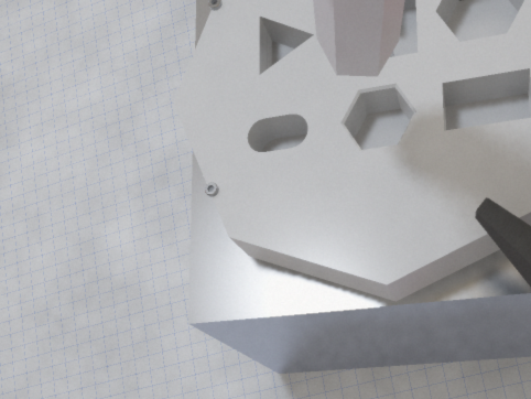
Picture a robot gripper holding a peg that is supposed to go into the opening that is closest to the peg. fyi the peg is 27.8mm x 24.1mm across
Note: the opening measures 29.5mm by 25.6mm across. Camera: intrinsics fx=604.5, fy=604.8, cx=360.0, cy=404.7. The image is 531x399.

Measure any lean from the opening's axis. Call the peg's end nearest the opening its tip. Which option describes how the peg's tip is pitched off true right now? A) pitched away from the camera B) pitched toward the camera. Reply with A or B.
A
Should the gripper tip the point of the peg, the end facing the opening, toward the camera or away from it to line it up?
Toward the camera
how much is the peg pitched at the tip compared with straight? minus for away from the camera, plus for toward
-14°
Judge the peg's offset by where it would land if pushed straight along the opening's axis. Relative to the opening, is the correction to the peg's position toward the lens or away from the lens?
Away from the lens
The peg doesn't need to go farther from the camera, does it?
Yes, it does.
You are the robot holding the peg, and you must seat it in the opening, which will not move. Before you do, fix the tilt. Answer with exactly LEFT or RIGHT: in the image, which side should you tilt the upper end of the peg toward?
LEFT
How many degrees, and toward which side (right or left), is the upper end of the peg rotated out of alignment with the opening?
10° to the right
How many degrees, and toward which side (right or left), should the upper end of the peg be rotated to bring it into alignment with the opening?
10° to the left
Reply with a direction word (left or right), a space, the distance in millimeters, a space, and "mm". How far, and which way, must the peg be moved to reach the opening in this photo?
left 1.3 mm
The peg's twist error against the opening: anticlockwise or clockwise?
The twist error is clockwise.
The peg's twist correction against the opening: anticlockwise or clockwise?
The twist correction is anticlockwise.
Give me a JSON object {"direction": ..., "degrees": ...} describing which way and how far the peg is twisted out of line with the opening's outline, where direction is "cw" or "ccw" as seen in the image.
{"direction": "cw", "degrees": 4}
